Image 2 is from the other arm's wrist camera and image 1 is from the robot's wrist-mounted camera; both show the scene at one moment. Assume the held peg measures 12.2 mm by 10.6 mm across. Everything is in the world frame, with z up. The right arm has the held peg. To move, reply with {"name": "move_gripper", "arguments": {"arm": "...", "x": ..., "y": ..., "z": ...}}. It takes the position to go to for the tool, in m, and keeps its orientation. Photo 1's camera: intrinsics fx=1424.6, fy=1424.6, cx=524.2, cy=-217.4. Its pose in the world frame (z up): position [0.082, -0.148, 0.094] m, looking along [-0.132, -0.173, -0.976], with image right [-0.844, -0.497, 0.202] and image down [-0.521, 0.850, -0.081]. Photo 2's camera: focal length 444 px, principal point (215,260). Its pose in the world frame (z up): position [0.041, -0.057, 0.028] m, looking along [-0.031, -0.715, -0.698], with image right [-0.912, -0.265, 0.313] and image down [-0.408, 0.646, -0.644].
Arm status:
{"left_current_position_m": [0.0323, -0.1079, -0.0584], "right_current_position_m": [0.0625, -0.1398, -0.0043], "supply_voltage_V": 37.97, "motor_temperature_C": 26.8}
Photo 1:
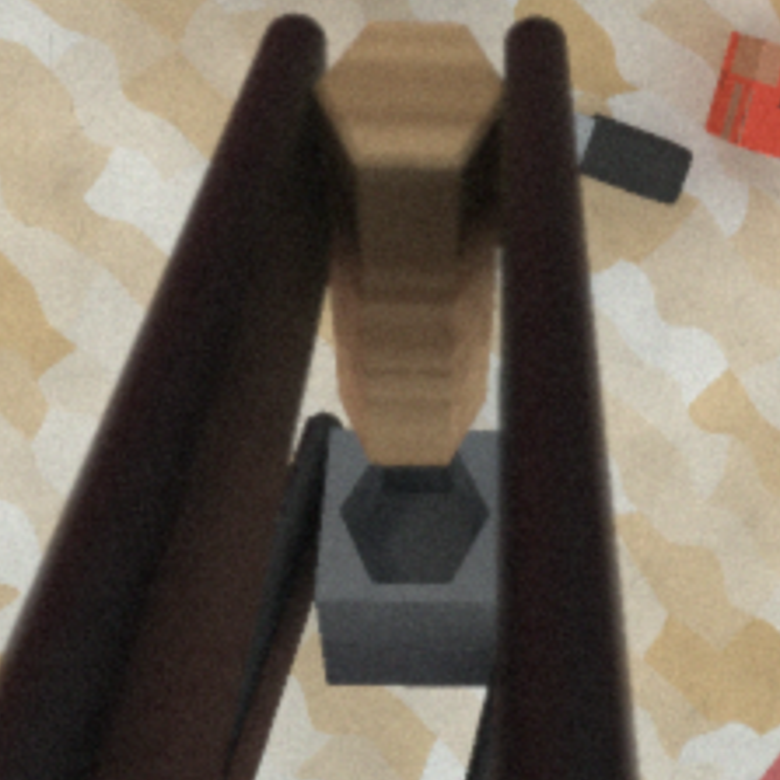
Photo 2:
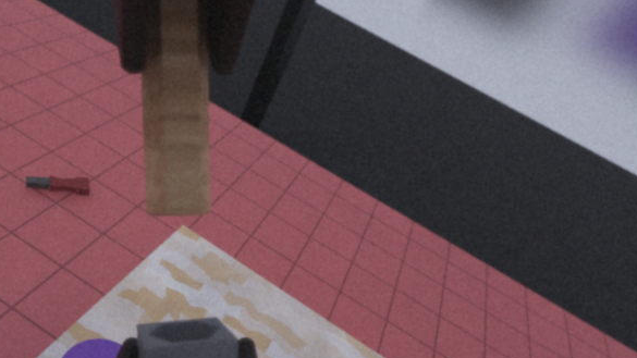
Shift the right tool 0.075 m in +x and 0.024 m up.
{"name": "move_gripper", "arguments": {"arm": "right", "x": 0.1375, "y": -0.1398, "z": 0.0197}}
